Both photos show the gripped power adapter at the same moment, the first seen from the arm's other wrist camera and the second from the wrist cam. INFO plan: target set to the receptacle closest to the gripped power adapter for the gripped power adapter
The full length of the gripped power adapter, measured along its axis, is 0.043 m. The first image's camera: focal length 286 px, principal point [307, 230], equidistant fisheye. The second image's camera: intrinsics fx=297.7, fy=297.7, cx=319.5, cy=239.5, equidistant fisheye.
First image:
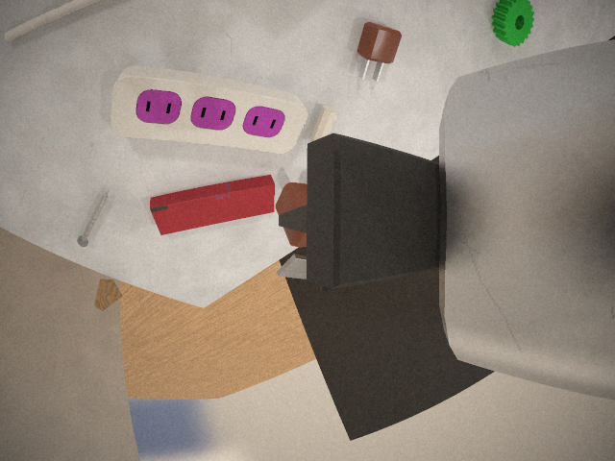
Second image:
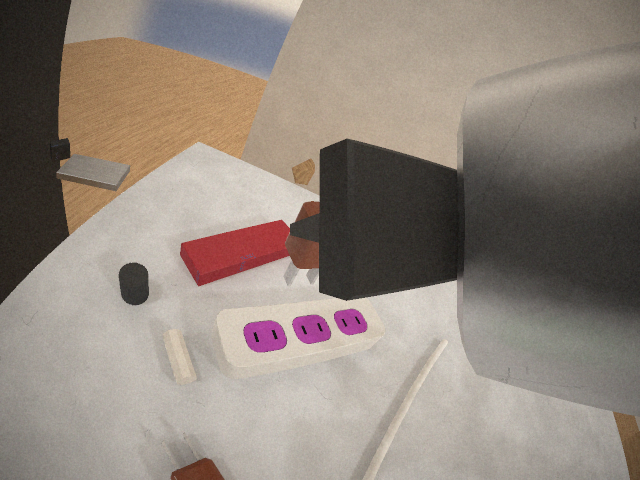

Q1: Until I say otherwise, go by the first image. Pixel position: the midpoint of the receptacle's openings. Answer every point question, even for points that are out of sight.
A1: [264, 122]

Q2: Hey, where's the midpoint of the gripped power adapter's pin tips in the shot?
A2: [290, 172]

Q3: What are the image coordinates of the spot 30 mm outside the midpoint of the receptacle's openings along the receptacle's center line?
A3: [276, 146]

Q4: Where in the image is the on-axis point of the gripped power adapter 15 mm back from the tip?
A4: [300, 192]

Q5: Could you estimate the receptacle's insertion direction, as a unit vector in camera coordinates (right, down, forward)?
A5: [-0.34, -0.74, 0.58]

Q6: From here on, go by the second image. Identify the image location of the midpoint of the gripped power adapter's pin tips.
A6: [298, 280]

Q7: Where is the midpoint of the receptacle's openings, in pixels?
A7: [265, 335]

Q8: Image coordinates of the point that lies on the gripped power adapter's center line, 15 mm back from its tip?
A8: [309, 260]

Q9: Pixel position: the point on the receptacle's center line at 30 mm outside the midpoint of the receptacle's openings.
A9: [280, 309]

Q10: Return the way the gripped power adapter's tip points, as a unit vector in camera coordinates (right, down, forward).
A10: [-0.40, 0.71, 0.58]

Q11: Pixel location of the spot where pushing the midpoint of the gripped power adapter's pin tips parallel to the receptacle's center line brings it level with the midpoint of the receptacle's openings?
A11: [266, 337]

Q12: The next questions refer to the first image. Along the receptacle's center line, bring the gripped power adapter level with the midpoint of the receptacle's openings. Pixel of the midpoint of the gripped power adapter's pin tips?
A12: [264, 120]

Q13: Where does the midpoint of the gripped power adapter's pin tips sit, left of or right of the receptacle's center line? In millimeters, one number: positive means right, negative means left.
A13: 1

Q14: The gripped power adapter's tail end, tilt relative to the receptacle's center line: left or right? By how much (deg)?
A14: 0°
